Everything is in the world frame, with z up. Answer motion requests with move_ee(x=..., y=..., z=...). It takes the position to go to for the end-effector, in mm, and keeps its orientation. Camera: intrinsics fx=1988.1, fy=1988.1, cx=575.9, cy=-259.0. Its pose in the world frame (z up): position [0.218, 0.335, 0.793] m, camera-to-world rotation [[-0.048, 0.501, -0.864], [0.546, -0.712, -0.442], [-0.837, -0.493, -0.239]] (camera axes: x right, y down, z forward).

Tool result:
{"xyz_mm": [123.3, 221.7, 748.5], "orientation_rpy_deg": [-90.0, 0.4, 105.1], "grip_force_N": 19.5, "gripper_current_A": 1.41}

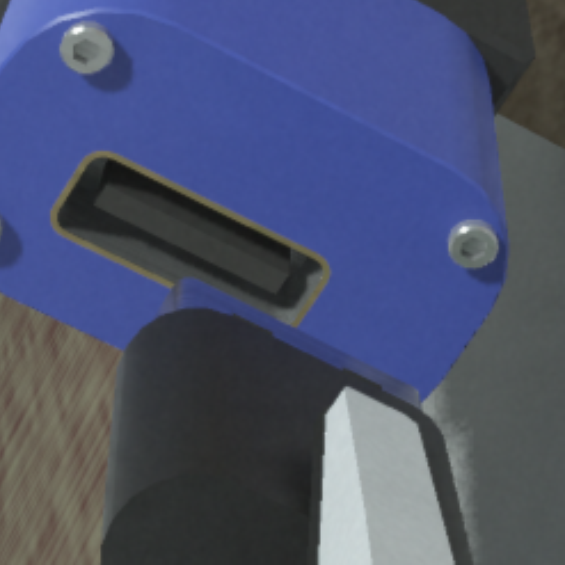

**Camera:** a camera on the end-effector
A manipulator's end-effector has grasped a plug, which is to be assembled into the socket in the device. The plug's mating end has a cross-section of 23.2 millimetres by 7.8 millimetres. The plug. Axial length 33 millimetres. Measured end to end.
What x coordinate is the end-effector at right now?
123.3
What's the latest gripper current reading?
1.41 A
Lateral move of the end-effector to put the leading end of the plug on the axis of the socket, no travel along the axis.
move_ee(x=124.0, y=219.0, z=756.9)
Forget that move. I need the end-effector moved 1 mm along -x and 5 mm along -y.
move_ee(x=122.3, y=216.7, z=748.5)
